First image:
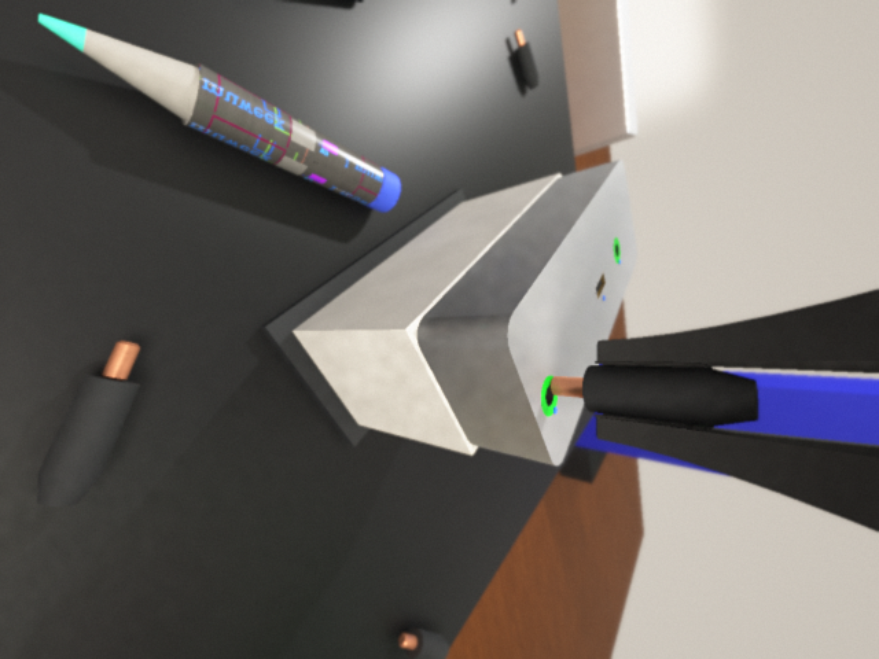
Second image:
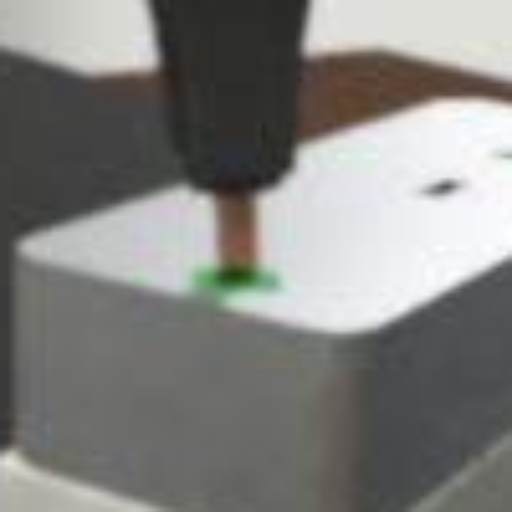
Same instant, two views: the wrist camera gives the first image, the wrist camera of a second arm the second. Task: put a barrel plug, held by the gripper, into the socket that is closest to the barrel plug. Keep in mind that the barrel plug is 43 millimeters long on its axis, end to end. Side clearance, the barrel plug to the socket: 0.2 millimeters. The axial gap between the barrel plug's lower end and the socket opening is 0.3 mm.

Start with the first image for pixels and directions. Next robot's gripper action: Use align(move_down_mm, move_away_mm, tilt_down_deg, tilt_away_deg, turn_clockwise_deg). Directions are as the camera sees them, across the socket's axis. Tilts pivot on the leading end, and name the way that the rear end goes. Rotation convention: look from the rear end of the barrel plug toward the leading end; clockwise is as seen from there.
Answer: align(2.9, -1.1, 1, 5, 0)
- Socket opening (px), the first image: (549, 395)
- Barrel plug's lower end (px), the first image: (552, 385)
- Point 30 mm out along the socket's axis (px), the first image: (677, 410)
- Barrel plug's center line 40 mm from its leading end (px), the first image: (736, 398)
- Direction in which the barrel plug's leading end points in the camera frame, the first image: [-0.70, 0.05, 0.71]
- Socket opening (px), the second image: (234, 278)
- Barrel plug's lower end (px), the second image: (238, 268)
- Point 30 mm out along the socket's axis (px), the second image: (247, 40)
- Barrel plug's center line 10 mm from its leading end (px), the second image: (235, 192)
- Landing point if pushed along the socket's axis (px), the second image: (238, 271)
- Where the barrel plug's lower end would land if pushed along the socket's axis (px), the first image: (551, 385)
